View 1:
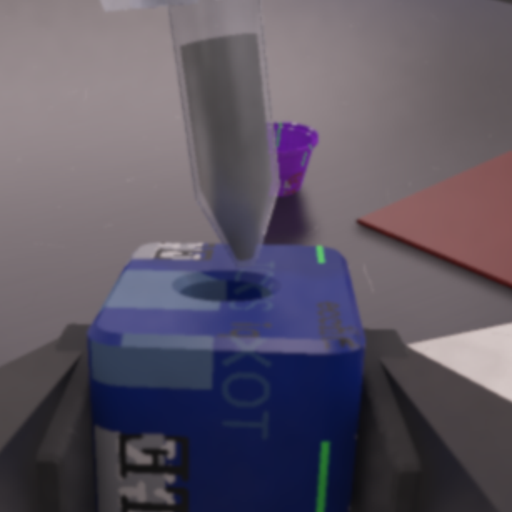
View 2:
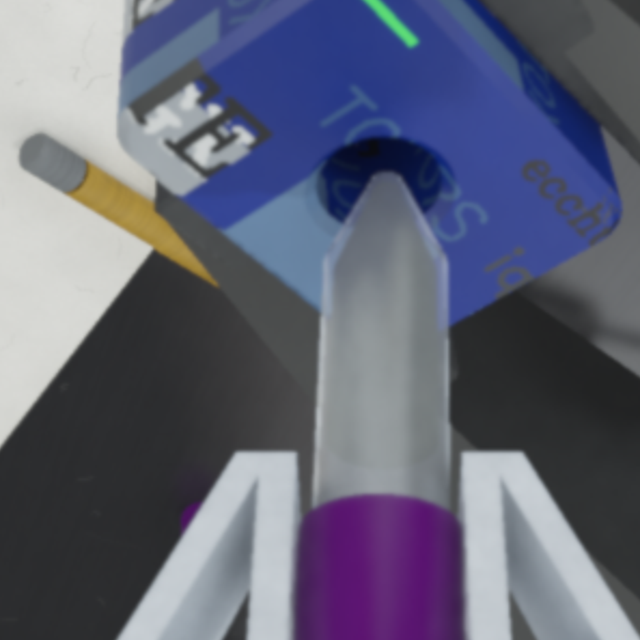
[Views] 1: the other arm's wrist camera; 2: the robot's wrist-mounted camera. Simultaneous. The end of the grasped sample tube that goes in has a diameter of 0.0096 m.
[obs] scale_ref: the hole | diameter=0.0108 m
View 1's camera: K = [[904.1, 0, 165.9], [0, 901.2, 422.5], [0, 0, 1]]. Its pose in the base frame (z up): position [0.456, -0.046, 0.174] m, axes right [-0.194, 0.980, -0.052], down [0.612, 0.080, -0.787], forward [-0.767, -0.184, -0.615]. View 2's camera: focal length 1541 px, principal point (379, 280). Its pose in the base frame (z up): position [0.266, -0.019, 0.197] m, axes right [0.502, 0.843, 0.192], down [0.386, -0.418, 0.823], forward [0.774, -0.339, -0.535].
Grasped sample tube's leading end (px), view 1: (245, 264)
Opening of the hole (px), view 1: (226, 285)
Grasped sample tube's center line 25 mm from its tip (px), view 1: (217, 36)
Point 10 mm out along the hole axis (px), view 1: (228, 198)
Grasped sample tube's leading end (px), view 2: (386, 181)
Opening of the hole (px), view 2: (380, 193)
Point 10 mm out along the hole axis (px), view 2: (390, 278)
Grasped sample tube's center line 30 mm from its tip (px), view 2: (381, 506)
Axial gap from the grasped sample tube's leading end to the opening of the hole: 2 mm
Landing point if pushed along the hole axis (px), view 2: (385, 165)
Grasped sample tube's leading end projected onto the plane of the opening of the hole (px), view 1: (245, 280)
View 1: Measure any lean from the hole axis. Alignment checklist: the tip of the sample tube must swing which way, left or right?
left
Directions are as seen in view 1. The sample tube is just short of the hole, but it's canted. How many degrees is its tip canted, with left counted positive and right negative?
-8.4°
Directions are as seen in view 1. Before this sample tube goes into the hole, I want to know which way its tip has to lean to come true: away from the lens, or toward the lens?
Toward the lens
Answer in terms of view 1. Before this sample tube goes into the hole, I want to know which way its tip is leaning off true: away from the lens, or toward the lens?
Away from the lens
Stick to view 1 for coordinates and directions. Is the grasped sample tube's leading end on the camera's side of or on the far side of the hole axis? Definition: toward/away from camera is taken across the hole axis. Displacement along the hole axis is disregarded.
Far side
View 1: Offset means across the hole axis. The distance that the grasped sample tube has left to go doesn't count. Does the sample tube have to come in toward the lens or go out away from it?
in
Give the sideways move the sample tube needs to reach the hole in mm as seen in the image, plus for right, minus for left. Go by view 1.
-2 mm
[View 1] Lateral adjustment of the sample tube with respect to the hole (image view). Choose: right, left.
Left
